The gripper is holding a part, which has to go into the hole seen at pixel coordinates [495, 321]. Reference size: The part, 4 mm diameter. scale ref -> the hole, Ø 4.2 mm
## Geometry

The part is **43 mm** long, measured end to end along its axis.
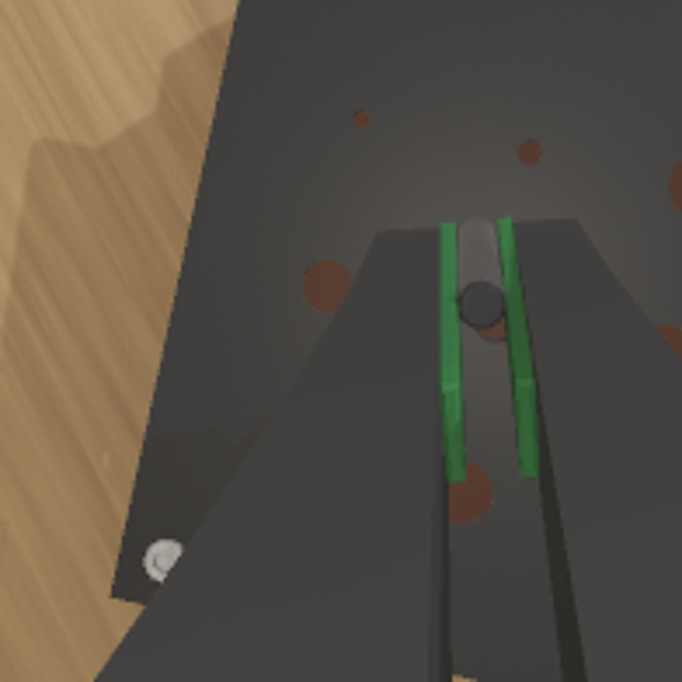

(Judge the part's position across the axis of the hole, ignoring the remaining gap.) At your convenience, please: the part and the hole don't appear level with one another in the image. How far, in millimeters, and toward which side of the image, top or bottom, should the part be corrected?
Toward the bottom, 10 mm
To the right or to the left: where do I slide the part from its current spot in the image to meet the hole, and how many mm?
To the right, 2 mm
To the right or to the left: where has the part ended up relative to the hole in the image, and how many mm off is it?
To the left, 2 mm
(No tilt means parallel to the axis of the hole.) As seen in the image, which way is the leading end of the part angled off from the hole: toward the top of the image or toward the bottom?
top
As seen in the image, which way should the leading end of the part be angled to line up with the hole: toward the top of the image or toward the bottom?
bottom
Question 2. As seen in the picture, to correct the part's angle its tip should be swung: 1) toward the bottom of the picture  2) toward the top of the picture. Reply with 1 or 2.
1
